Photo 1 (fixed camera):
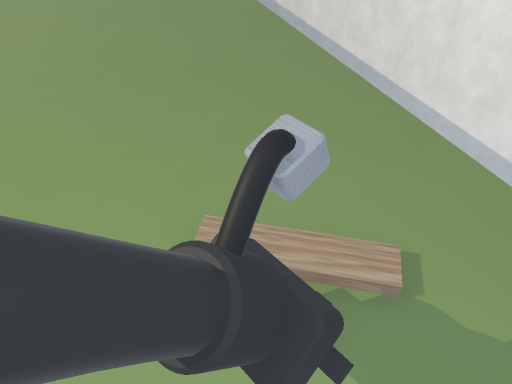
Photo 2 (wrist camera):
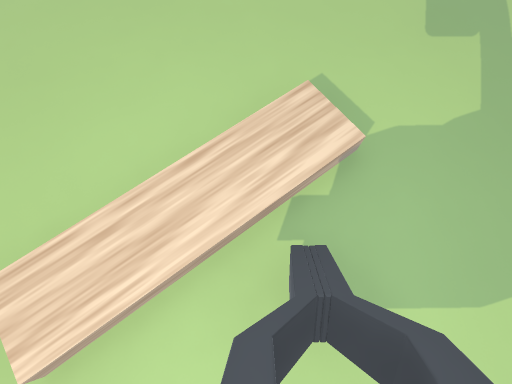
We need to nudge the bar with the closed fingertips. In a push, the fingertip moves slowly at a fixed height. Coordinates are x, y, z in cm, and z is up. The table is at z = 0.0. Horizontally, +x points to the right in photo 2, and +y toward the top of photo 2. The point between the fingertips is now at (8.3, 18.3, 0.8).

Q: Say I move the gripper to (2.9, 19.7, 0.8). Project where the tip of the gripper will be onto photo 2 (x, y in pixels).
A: (175, 233)

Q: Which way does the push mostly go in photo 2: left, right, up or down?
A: left

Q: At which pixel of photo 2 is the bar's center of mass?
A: (194, 207)

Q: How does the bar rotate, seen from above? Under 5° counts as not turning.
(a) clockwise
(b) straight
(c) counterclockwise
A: a
